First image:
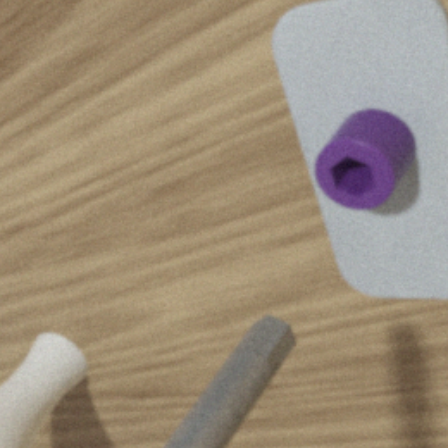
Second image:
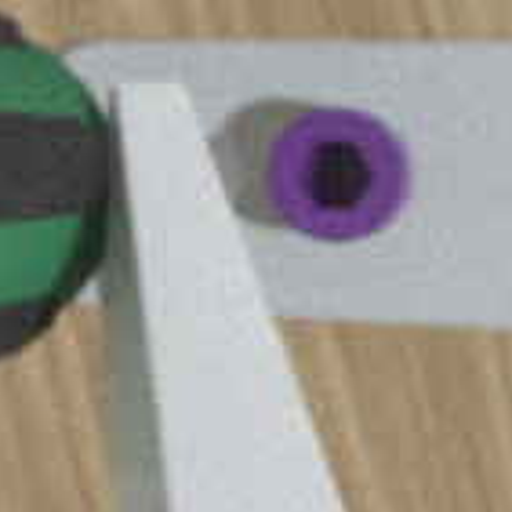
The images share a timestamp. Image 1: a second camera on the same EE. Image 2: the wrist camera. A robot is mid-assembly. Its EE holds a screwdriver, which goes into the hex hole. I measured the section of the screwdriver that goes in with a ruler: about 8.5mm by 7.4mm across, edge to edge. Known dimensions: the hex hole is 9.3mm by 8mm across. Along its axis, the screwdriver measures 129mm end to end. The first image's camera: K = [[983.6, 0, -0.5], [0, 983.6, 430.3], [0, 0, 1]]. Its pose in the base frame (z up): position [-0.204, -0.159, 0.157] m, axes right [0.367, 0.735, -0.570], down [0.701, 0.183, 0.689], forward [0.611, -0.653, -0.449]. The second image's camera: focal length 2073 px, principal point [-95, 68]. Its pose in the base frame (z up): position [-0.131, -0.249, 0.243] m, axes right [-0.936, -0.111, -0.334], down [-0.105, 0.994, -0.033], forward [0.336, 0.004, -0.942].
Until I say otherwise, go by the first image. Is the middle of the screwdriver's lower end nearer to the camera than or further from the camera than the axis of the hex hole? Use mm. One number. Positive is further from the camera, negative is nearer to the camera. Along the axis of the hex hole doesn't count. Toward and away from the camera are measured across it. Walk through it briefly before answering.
Leading end at [276, 330], hex hole at [352, 177]
Gap along the axis ≈ 37.0 mm
Pushed straight in, it lands at [360, 209]
Its miss has a component of 23.9 px further from the camera
Scale that way ≈ 4.18 px/mm
Offset = 23.9 / 4.18 = 5.7 mm
Answer: 5.7
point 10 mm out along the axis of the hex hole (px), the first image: [330, 207]
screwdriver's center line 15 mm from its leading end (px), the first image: [237, 386]
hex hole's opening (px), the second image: [334, 175]
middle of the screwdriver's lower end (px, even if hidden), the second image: [207, 175]
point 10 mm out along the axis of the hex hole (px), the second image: [321, 176]
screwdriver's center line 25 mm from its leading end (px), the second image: [151, 177]
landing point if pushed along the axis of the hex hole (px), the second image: [270, 170]

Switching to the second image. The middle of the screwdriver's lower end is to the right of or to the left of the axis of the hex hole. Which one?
left

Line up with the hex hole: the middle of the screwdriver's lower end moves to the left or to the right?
right
